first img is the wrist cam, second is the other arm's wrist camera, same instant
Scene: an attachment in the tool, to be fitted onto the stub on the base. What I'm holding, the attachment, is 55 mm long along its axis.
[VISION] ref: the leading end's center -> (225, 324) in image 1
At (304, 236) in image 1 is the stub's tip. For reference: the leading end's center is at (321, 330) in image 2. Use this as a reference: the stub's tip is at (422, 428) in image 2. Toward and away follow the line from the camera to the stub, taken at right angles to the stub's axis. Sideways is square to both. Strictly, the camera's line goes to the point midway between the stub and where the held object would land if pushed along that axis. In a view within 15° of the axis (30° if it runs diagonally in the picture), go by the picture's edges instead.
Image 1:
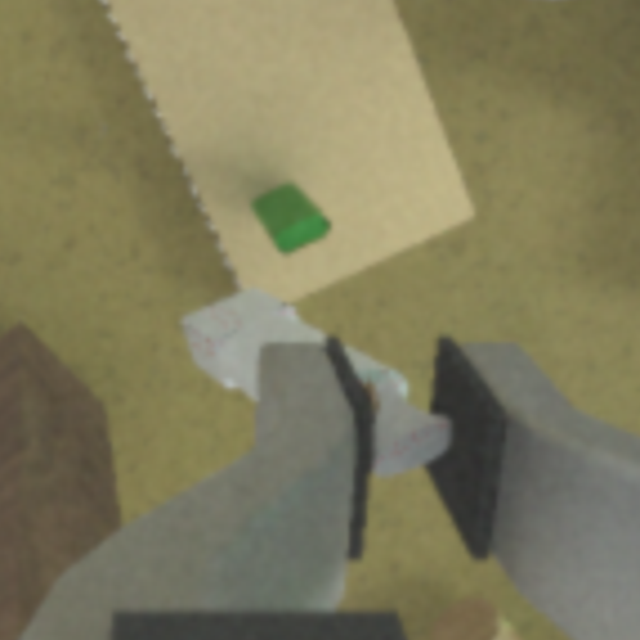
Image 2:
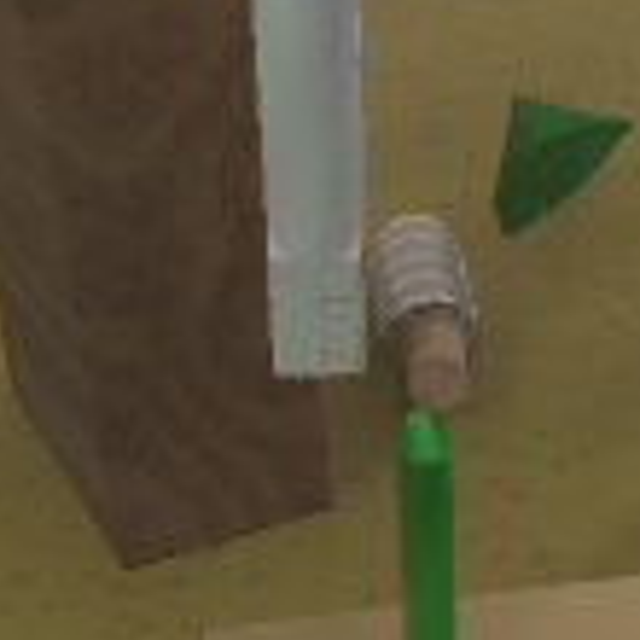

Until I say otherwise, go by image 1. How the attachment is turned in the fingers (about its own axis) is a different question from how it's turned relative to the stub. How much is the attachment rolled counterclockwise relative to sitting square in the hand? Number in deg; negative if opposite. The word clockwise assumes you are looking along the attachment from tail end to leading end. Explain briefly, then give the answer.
Across its leading end, its midline runs from (187, 341) to (262, 308)
Square in the fingers, that would run from (185, 328) to (264, 321)
So it's rolled about 19° counterclockwise
=> 19
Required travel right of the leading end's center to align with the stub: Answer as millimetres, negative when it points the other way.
17.9
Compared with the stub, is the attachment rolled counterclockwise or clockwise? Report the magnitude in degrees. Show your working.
Across its leading end, its midline runs from (187, 341) to (262, 308)
Matched to the stub, that would run from (189, 346) to (260, 303)
So it's rolled about 8° clockwise
=> clockwise, 8°
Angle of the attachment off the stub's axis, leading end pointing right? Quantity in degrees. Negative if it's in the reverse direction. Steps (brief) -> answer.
Leading end at (225, 324)
50 mm back along its center line: (394, 432)
If it were straight, that would be at (289, 481)
The difference has a component of 115.7 px right
At about 8.68 px/mm, that's 115.7 / 8.68 = 13.3 mm
Its tail end leans asin(13.3 / 50) = 15° that way, so its leading end points left
=> -15
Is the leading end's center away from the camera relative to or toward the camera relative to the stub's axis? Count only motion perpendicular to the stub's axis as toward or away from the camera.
away
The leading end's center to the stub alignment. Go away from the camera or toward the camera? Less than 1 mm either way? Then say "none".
toward
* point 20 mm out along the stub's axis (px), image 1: (334, 275)
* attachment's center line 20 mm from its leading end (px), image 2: (313, 151)
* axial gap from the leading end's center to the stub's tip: 3.0 mm
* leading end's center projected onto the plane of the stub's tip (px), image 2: (323, 360)
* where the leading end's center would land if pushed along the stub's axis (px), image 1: (222, 318)
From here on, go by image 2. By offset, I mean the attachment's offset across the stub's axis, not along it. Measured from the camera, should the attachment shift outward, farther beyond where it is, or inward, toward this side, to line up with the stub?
Inward
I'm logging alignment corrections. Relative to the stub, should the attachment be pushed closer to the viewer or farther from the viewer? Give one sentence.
It should be pushed closer to the viewer.
